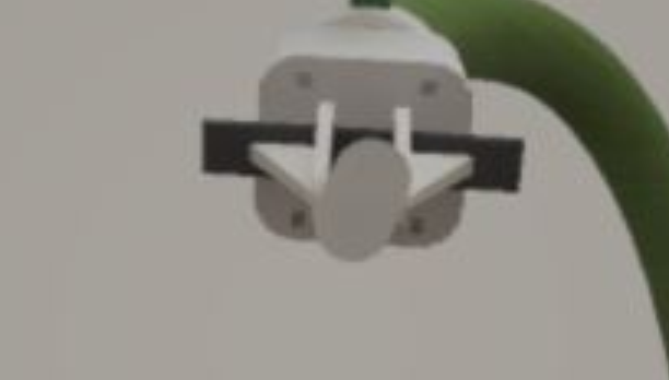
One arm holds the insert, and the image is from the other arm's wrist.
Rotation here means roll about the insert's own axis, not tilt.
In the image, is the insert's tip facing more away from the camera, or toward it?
toward
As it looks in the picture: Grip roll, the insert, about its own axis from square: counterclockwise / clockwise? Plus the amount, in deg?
clockwise, 19°
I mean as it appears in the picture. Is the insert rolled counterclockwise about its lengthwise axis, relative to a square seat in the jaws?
no
